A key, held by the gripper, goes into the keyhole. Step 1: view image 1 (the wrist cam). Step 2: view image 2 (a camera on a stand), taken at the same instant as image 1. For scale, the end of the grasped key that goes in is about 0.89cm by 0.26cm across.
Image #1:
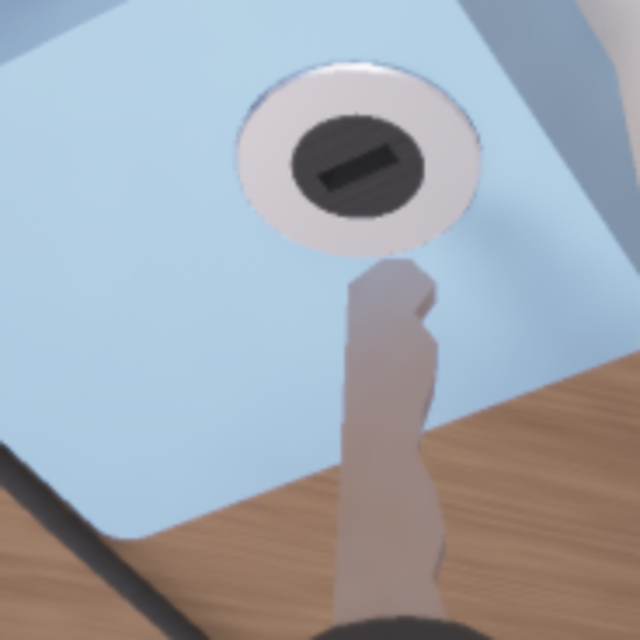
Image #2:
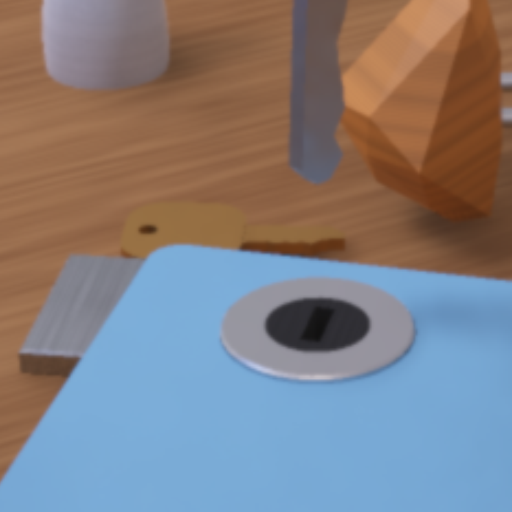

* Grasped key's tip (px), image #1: (396, 268)
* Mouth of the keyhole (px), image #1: (358, 167)
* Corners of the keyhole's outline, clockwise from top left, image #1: (316, 174), (386, 143), (400, 161), (329, 192)
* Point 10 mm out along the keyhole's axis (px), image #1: (351, 233)
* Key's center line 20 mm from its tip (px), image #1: (396, 458)
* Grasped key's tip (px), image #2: (317, 178)
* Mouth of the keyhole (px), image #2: (317, 324)
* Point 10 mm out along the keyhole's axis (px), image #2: (316, 261)
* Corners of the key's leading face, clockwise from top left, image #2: (303, 178), (317, 172), (330, 178), (317, 184)
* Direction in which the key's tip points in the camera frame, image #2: [-0.04, 0.89, 0.45]
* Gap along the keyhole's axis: 19 mm
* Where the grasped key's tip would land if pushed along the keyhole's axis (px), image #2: (318, 299)
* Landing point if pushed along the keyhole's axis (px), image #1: (403, 135)
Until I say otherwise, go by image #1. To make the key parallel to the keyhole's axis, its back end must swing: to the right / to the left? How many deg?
Left, 2°
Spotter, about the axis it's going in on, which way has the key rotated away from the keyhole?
Clockwise
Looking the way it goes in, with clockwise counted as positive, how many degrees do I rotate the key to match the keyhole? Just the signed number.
-30
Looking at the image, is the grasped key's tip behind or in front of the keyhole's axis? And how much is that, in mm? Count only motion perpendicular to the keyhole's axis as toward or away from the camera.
In front, 5 mm
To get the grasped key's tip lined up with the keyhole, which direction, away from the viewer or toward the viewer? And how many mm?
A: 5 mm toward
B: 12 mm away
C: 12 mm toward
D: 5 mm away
D
